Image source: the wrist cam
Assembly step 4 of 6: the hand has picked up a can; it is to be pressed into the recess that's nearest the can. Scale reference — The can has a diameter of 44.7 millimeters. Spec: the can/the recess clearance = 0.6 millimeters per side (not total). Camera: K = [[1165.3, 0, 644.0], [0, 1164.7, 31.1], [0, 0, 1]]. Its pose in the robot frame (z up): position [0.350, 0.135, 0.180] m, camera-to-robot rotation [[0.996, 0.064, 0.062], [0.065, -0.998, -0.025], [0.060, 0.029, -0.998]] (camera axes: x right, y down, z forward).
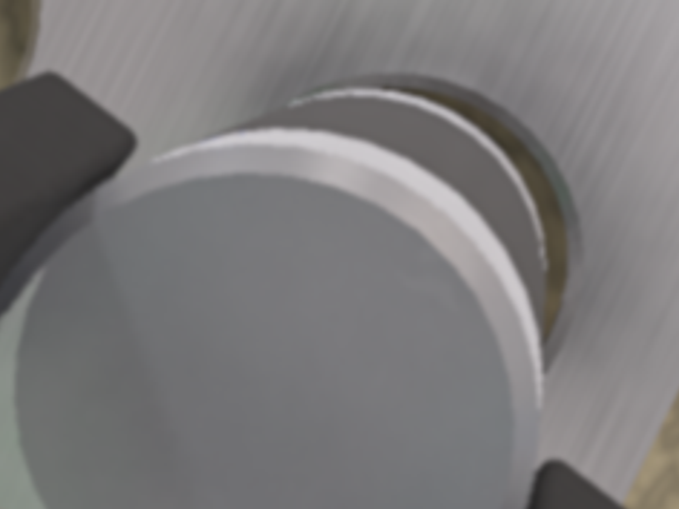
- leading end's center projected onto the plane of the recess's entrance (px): (374, 255)
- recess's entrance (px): (392, 263)

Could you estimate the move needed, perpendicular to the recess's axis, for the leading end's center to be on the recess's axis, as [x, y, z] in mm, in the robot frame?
[2.4, -0.9, 0.0]

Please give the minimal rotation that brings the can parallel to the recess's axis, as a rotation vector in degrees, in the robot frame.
[0, -1, 0]

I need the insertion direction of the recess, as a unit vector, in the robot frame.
[0.00, 0.00, -1.00]

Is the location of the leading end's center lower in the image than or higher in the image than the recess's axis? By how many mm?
higher, 1.1 mm

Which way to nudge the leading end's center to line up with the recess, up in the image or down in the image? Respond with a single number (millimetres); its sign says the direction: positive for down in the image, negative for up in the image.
1.1
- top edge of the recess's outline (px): (391, 88)
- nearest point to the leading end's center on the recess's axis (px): (383, 276)
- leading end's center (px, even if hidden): (364, 267)
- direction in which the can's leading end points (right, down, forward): [-0.08, -0.03, 1.00]
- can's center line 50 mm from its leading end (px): (266, 410)
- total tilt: 1°
